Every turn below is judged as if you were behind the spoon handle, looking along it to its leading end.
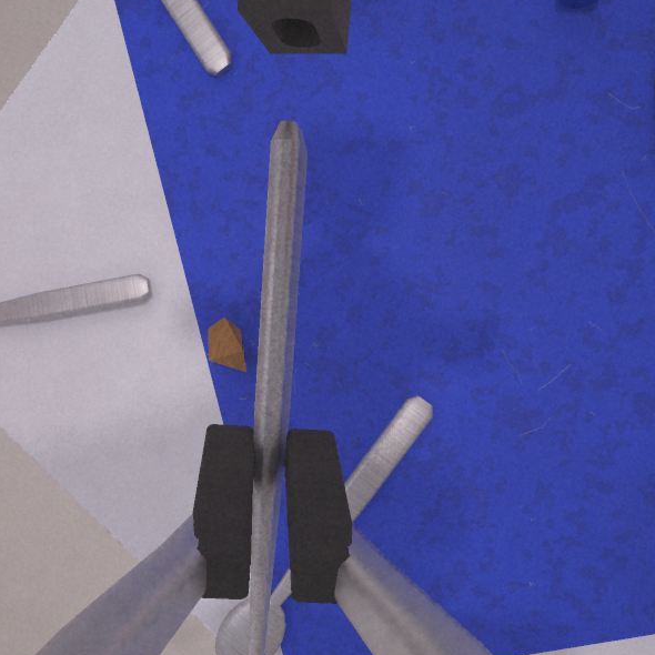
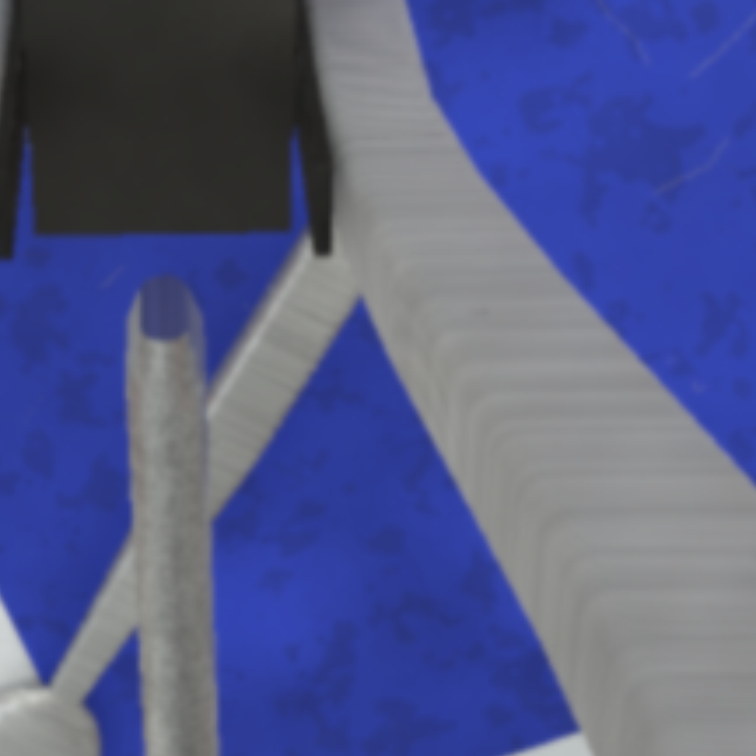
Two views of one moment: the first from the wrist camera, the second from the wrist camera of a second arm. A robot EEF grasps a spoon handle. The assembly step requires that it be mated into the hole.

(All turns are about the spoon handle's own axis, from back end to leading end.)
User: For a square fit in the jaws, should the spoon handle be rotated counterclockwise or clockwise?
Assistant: clockwise
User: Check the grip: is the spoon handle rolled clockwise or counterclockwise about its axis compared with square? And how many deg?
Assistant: counterclockwise, 15°
